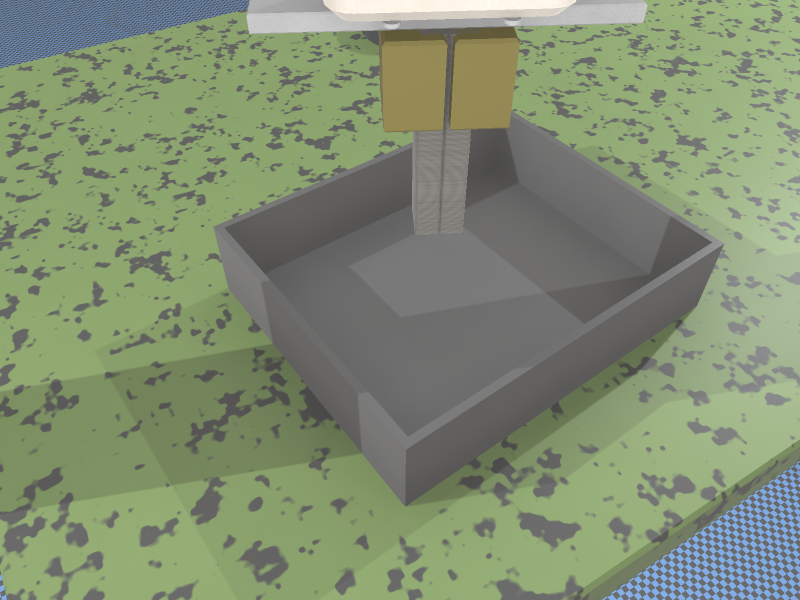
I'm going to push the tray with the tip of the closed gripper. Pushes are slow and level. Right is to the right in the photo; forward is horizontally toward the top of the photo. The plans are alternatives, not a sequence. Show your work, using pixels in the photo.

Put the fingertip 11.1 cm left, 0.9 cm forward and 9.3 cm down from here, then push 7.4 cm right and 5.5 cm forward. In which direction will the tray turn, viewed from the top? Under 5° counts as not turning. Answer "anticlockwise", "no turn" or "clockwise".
Center of mass: (461, 279)
Path: (197, 357) to (356, 277)
Looking along the push, its line passes 3.9 cm left of the center of mass.
Pushing on the left turns it clockwise.
Answer: clockwise

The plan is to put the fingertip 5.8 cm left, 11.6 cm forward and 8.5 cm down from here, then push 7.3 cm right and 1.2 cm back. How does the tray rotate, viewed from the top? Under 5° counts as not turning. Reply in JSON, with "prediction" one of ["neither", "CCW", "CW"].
Center of mass: (461, 279)
Path: (323, 204) to (451, 217)
Looking along the push, its line passes 4.7 cm left of the center of mass.
Pushing on the left turns it clockwise.
Answer: {"prediction": "CW"}

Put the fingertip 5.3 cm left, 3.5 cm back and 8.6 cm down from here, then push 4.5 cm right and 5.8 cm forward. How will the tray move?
Center of mass: (461, 279)
Path: (309, 427) to (412, 326)
The line of the push goes through the center of mass.
That leaves almost no lever to turn it.
Answer: It slides along with almost no turn.

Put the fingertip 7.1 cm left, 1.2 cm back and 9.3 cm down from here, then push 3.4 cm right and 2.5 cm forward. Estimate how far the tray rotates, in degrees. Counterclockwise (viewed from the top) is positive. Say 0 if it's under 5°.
Center of mass: (461, 279)
Path: (274, 393) to (351, 351)
Looking along the push, its line passes 0.2 cm right of the center of mass.
That leaves almost no lever to turn it.
Answer: 0

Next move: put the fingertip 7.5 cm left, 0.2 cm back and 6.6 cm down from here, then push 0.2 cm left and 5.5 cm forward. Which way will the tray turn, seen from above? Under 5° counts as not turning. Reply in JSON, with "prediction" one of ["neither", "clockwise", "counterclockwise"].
Center of mass: (461, 279)
Path: (261, 338) to (273, 254)
Looking along the push, its line passes 9.5 cm left of the center of mass.
Pushing on the left turns it clockwise.
Answer: {"prediction": "clockwise"}

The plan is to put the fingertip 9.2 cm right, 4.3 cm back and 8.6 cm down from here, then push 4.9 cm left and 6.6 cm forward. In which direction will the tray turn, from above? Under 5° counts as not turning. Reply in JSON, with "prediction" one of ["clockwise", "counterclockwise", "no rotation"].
Center of mass: (461, 279)
Path: (652, 443) to (517, 325)
The line of the push goes through the center of mass.
That leaves almost no lever to turn it.
Answer: {"prediction": "no rotation"}

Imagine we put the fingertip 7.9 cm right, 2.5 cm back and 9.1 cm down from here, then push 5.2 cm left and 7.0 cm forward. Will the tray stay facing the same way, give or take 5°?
Center of mass: (461, 279)
Path: (609, 415) to (479, 301)
The line of the push goes through the center of mass.
That leaves almost no lever to turn it.
Answer: Yes.

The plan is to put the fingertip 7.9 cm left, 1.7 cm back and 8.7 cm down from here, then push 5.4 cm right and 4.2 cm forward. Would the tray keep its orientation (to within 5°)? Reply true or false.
Center of mass: (461, 279)
Path: (253, 394) to (376, 324)
Looking along the push, its line passes 0.2 cm left of the center of mass.
That leaves almost no lever to turn it.
Answer: true
